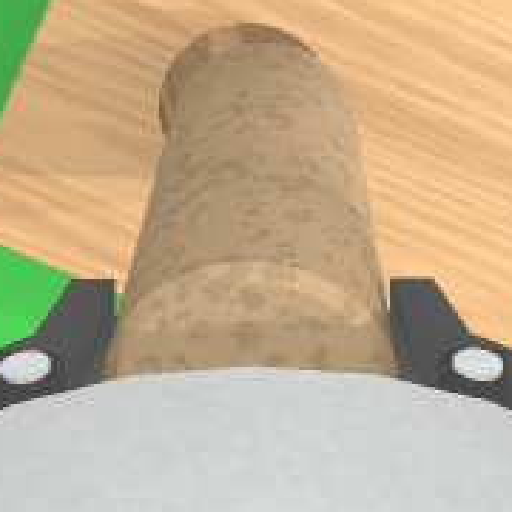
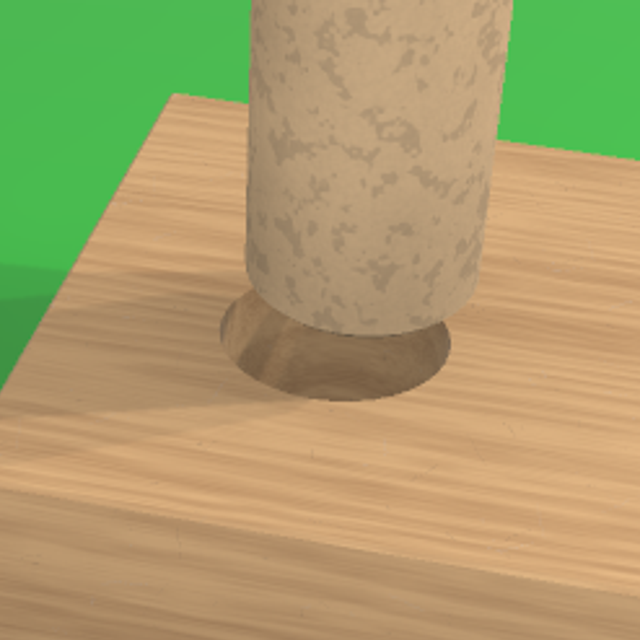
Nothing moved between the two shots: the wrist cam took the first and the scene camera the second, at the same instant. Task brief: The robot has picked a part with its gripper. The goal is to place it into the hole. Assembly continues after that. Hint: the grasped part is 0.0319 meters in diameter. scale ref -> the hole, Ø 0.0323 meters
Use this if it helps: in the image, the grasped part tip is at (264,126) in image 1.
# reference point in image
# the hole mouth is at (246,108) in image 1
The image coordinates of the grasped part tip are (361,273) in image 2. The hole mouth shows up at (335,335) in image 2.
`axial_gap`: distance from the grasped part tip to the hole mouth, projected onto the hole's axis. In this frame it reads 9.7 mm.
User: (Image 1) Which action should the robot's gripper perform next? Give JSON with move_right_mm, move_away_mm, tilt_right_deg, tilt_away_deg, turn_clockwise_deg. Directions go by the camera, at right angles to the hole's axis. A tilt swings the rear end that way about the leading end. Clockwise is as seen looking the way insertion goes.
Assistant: {"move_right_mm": -3.1, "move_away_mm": -0.1, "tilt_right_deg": 2, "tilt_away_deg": -4, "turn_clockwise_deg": 0}
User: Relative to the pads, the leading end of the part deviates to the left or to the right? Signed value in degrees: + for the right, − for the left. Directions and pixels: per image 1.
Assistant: 1.7
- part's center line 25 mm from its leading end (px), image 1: (260,192)
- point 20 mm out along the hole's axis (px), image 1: (246,147)
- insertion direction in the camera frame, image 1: [-0.02, -0.25, 0.97]
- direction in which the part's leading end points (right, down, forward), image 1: [0.01, -0.32, 0.95]
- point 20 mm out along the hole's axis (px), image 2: (344,207)
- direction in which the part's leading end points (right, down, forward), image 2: [-0.04, 0.70, 0.71]
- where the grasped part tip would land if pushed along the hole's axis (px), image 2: (356,333)
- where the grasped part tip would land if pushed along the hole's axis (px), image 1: (263,108)
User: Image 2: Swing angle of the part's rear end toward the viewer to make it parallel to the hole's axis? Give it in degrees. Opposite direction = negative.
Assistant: -4.5
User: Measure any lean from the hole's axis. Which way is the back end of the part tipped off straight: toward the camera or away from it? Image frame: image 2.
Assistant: The back end is tipped toward the camera.
